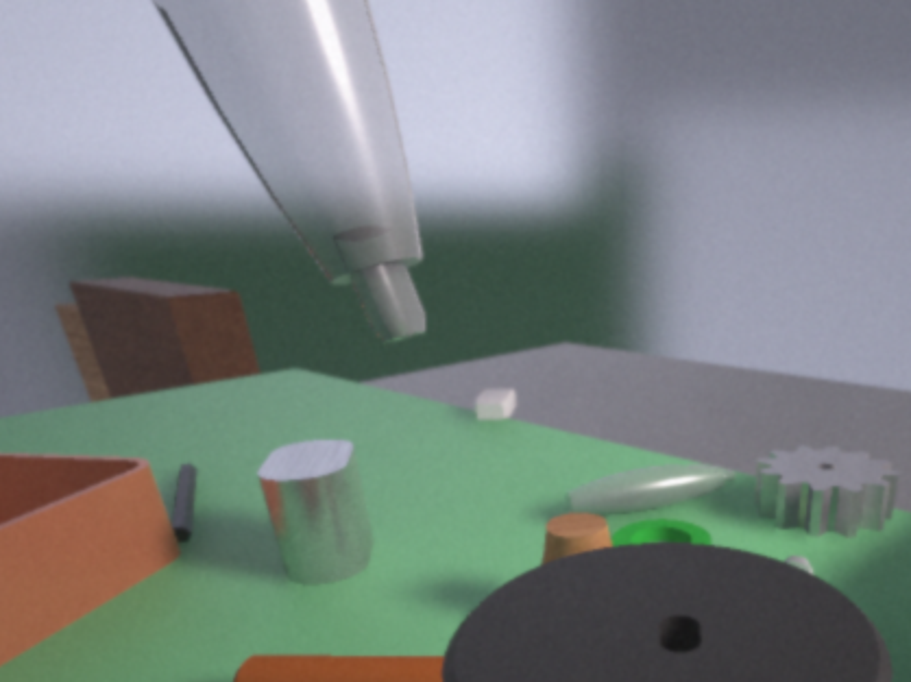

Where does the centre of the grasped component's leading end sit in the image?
[404, 336]
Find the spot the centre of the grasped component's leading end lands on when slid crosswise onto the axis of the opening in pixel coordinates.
[682, 337]
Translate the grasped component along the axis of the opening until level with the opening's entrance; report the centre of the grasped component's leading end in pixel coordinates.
[452, 630]
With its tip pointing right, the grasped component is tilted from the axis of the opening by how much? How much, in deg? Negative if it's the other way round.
15.2
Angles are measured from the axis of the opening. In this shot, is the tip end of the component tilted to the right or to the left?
It's tilted to the right.
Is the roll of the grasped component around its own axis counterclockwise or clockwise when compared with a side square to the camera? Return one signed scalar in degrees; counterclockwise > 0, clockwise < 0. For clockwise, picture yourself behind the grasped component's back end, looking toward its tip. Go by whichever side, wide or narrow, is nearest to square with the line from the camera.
-20.6
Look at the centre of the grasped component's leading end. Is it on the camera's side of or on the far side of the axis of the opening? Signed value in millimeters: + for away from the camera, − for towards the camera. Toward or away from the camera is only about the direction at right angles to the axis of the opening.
4.7
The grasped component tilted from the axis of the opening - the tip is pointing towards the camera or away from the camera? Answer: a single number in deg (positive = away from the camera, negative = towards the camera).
-7.8
